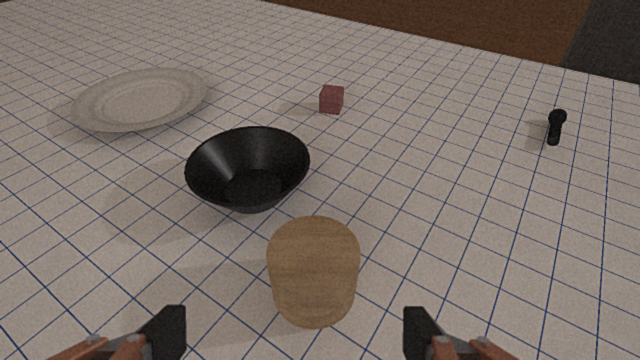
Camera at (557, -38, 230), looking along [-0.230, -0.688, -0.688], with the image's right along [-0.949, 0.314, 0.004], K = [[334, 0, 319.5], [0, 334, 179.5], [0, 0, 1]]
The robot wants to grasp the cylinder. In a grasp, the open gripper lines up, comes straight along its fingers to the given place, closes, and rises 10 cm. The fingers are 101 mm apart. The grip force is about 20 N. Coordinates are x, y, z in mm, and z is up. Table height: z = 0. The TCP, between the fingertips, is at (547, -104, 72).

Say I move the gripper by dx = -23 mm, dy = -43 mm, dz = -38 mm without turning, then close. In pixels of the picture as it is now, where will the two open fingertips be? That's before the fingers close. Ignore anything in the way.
(236, 278) and (392, 279)

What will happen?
It's held firmly, and lifts cleanly.

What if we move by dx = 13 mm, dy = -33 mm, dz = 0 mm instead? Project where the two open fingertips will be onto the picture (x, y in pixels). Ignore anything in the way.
(159, 276) and (351, 277)

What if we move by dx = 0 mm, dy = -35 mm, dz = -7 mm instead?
(187, 273) and (369, 274)

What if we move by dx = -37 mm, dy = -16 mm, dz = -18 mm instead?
(262, 293) and (441, 294)

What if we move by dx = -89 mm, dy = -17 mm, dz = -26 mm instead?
(346, 273) and (510, 274)

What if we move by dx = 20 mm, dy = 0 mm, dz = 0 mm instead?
(140, 342) and (363, 343)

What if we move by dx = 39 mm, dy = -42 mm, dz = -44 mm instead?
(138, 312) and (301, 313)
